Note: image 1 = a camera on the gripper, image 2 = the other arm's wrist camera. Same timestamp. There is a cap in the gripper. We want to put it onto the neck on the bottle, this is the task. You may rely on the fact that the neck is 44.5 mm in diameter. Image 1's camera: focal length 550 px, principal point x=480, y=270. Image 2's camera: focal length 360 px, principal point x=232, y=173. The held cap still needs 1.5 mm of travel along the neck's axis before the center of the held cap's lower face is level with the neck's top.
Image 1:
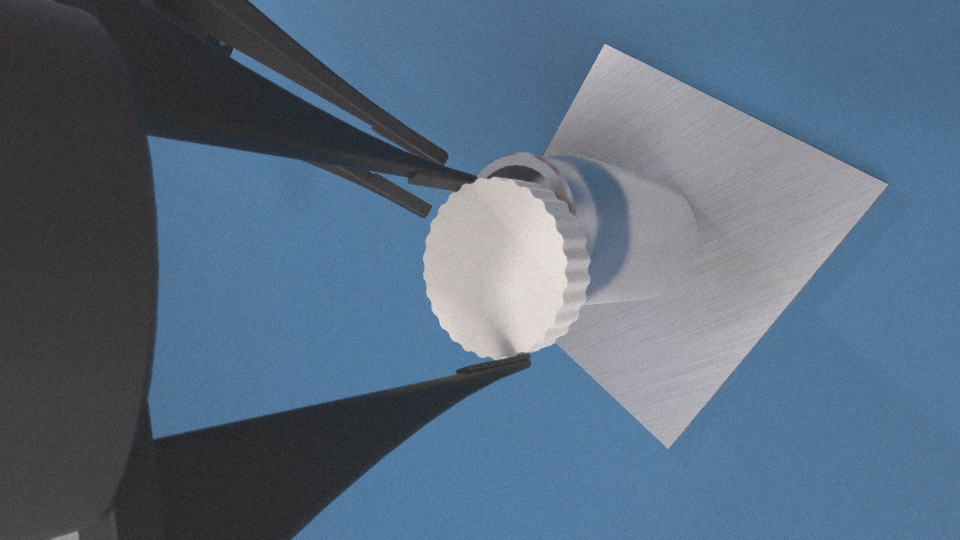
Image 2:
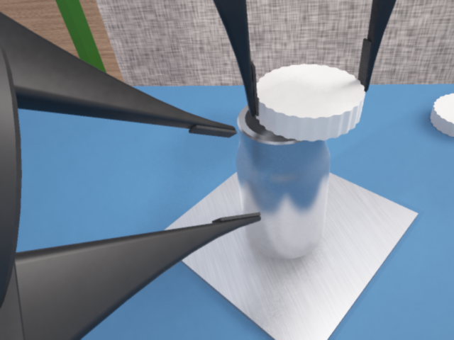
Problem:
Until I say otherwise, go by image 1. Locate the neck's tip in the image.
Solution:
x=510, y=225

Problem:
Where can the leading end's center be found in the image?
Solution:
x=513, y=267

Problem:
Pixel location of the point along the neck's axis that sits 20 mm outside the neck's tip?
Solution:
x=466, y=221

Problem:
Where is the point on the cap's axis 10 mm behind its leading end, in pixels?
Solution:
x=492, y=268

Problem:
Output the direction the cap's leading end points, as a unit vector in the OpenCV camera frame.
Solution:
[0.63, -0.05, 0.78]

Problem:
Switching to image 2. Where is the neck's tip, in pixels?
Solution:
x=281, y=115

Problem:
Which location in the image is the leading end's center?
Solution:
x=306, y=110

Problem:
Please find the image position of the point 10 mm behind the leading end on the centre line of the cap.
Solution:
x=308, y=92

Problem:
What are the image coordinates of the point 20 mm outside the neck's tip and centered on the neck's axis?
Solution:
x=280, y=79

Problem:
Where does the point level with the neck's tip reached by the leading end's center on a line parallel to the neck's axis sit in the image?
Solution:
x=306, y=112

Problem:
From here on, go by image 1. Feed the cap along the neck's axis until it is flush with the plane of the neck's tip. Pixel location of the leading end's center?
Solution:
x=516, y=267

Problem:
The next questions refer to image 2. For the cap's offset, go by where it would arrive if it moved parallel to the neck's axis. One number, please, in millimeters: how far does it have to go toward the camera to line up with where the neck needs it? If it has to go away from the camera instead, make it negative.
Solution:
+2.0 mm

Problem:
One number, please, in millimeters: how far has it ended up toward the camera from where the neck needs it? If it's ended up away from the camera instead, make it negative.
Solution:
-2.0 mm

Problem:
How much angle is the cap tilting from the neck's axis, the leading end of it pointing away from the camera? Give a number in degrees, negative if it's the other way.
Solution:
-1
